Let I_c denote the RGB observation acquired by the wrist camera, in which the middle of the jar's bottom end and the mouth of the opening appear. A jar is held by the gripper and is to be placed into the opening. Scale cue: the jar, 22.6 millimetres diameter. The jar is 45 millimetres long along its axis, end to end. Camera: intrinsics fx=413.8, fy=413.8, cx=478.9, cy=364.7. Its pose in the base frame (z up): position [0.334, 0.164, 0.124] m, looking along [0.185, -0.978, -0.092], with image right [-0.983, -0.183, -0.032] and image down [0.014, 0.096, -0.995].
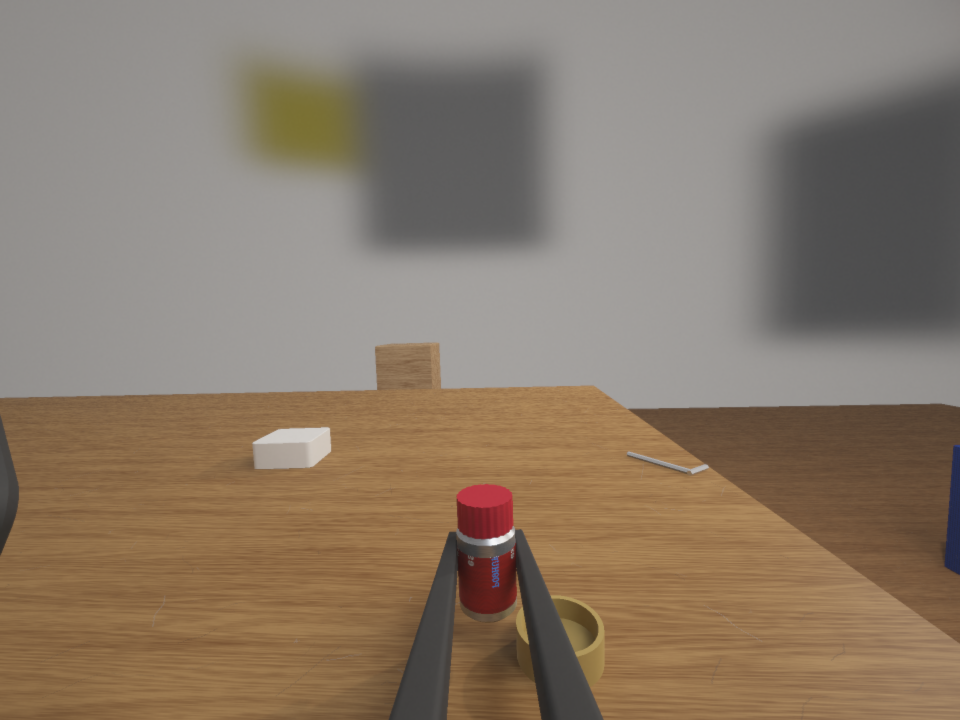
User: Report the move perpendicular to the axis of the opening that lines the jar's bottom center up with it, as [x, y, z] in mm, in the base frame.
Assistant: [-27.4, 3.5, 0.0]
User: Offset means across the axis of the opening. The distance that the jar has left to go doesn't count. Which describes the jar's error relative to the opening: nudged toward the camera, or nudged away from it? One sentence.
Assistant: It's nudged away from the camera.
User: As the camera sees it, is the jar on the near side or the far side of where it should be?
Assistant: the far side
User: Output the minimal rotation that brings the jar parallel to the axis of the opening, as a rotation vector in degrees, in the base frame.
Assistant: [1, 0, 0]
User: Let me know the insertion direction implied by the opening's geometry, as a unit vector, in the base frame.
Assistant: [0.00, 0.00, -1.00]
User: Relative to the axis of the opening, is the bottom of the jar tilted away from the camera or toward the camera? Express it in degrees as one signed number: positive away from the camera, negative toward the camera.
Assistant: 1
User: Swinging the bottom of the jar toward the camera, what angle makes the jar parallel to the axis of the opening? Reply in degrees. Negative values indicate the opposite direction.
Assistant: 1
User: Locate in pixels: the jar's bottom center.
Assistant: x=488, y=605
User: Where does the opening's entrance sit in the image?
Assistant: x=559, y=623
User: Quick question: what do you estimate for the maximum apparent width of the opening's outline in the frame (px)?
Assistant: 78 px
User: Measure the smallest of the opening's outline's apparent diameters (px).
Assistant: 53 px
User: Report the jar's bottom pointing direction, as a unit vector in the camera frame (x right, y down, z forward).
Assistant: [0.04, 0.99, 0.11]
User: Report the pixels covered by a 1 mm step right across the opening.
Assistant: 2.7
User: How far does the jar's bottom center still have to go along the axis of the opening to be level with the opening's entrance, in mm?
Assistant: 1.8 mm
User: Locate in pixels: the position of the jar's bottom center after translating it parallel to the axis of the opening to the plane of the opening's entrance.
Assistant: x=488, y=609
